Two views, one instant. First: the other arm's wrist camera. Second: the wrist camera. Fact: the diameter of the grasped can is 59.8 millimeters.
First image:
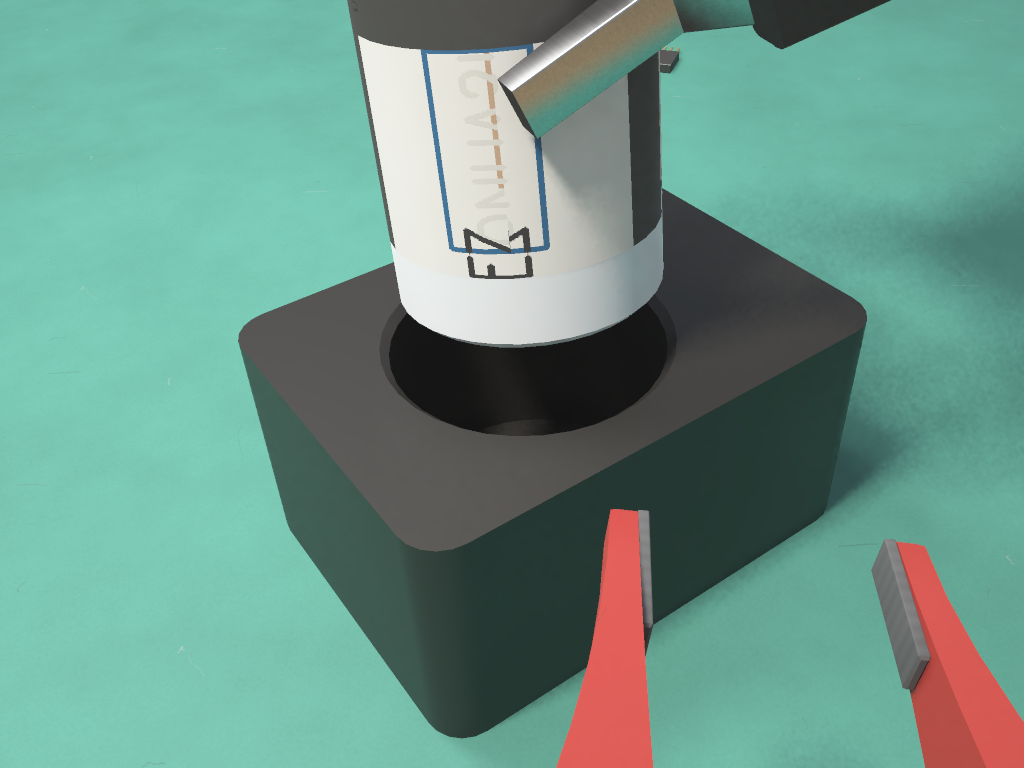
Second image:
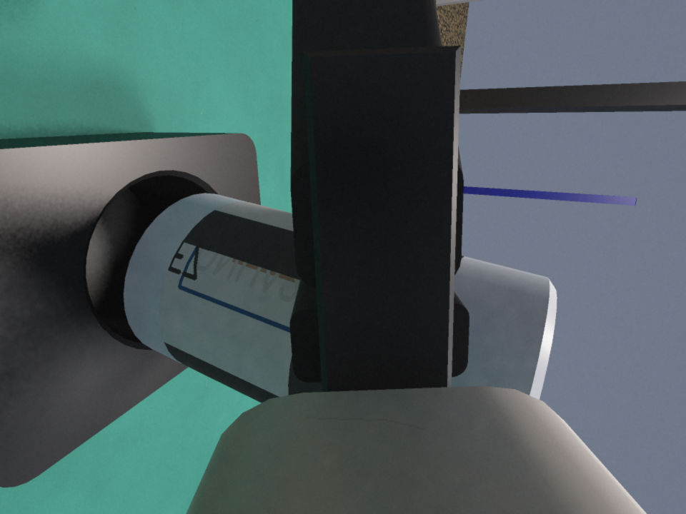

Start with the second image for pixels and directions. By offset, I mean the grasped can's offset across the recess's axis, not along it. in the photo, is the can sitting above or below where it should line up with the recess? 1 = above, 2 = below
2
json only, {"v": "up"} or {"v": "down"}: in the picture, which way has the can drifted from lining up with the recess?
{"v": "down"}
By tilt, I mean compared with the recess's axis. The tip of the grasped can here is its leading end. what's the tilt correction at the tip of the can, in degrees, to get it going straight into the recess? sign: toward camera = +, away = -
-2°
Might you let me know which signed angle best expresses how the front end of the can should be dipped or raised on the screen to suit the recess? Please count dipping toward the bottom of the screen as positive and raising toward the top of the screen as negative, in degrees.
+6°
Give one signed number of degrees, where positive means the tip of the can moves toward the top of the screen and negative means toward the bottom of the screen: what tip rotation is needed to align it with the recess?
-6
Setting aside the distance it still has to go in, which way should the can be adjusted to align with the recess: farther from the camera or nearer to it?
Farther
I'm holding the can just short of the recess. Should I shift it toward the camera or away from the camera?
I should shift it away from the camera.
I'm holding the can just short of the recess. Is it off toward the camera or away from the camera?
It's off toward the camera.
